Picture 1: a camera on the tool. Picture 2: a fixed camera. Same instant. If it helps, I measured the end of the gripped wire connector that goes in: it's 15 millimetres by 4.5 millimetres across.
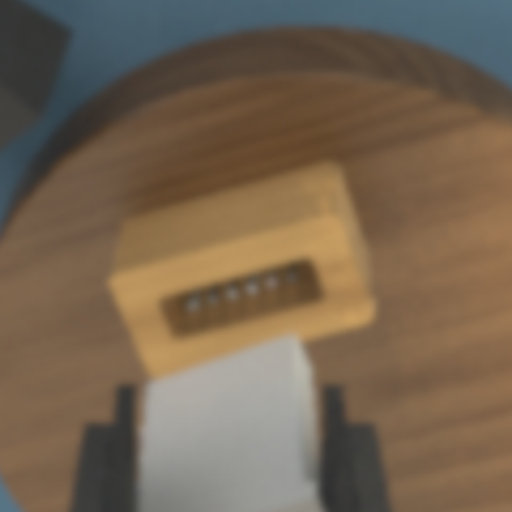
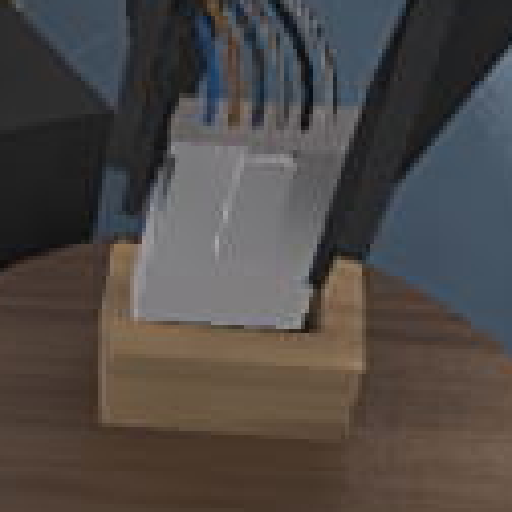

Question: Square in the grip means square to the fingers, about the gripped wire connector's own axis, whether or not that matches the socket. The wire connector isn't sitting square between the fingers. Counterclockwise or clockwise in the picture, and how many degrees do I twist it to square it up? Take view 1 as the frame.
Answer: Clockwise, 22°

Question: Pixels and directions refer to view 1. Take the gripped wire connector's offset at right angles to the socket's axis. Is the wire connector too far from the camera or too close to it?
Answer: Too far from the camera, by 5 mm.

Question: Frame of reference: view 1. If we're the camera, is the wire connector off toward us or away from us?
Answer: away from us

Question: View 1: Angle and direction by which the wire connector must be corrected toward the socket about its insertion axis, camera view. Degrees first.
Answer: 3° clockwise

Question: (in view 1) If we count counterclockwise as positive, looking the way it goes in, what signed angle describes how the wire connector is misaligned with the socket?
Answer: 3°

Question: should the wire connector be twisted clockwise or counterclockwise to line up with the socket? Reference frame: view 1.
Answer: clockwise

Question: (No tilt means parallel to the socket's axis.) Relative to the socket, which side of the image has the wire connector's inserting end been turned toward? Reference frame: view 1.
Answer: Left

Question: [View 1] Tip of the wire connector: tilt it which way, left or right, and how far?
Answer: 3° to the right

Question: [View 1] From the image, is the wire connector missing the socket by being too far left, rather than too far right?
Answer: Yes
